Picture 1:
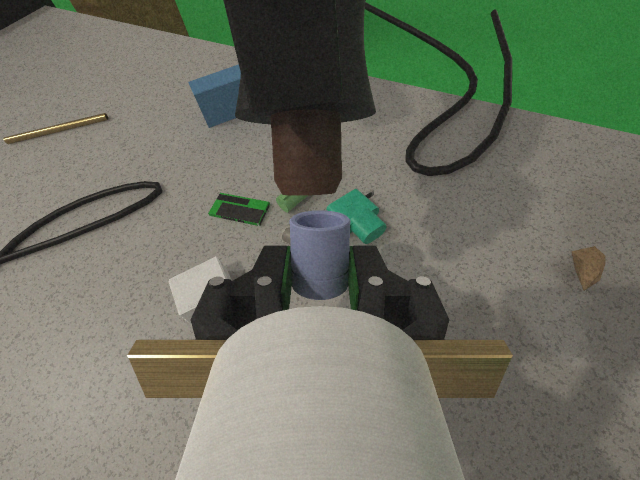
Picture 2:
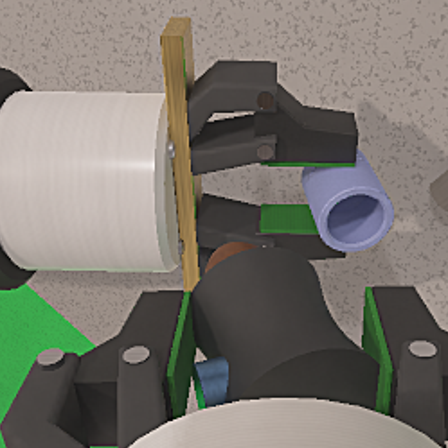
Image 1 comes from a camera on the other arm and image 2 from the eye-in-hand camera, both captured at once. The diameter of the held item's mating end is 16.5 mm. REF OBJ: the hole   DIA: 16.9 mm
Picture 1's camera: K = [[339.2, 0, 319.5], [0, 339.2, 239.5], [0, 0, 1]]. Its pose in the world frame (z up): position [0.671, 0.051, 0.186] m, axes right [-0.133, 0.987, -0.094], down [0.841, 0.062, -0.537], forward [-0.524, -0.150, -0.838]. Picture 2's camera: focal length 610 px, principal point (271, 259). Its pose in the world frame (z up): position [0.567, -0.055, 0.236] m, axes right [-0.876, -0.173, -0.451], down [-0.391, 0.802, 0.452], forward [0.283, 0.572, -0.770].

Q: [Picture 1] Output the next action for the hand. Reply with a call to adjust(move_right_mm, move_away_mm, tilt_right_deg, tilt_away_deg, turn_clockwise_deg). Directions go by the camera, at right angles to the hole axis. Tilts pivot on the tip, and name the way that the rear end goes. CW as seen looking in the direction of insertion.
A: adjust(3.3, 37.1, 2, -11, 0)
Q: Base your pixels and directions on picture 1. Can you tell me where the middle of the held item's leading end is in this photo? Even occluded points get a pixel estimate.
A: (308, 193)
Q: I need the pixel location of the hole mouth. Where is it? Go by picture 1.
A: (320, 219)
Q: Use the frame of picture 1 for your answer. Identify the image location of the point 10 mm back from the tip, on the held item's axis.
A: (307, 151)
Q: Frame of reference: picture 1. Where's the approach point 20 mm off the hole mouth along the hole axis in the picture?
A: (320, 164)
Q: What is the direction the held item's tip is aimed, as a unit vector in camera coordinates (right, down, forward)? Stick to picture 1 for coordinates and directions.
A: [0.03, 0.98, 0.20]
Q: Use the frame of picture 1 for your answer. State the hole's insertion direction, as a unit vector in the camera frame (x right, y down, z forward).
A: [0.00, 0.92, 0.38]
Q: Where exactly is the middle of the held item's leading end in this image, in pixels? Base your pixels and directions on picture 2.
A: (233, 263)
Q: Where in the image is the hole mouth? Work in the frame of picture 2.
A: (356, 221)
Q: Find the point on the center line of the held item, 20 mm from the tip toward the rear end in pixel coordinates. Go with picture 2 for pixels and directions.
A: (257, 311)
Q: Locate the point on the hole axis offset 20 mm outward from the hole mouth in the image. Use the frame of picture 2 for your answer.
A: (375, 262)
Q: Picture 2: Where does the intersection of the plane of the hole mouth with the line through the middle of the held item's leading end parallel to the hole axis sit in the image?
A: (227, 221)
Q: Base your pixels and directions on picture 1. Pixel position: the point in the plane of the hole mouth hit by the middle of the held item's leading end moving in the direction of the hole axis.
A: (309, 264)
